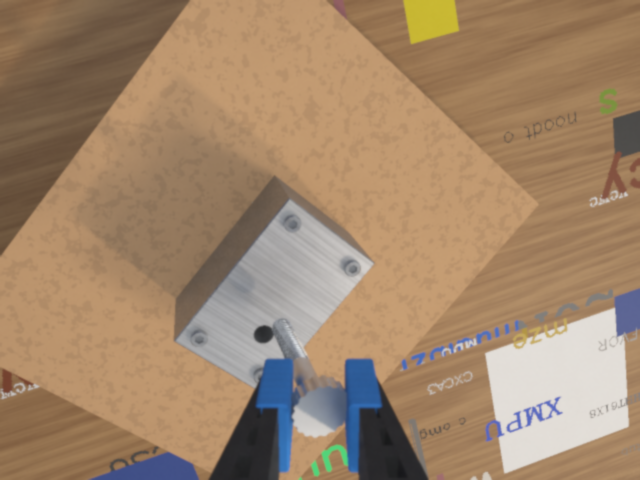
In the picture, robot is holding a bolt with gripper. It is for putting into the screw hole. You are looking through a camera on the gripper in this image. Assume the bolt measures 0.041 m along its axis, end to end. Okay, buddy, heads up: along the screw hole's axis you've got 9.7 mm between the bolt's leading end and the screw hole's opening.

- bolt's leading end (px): (281, 326)
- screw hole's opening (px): (263, 334)
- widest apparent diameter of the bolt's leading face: 20 px
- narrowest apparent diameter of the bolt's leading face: 16 px
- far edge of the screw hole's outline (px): (266, 343)
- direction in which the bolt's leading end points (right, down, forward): [-0.29, -0.36, 0.89]
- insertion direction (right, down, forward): [-0.21, -0.32, 0.92]
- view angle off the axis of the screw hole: 29 deg
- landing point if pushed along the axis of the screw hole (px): (276, 312)
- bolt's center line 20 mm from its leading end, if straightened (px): (292, 360)
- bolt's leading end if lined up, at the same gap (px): (267, 349)

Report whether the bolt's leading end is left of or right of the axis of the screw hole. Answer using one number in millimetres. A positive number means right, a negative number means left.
5.8

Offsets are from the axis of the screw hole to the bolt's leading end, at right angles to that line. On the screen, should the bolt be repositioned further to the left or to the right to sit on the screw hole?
It should be repositioned further to the left.

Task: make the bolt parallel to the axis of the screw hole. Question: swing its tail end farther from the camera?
no

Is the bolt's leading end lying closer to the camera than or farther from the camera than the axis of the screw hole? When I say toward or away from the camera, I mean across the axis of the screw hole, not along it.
closer

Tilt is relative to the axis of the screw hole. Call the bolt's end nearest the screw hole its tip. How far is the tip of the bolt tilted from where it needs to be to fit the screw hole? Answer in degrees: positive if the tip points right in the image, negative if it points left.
-4°

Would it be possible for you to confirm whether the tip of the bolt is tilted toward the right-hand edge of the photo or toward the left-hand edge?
It is tilted toward the left-hand edge.
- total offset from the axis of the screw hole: 8.5 mm
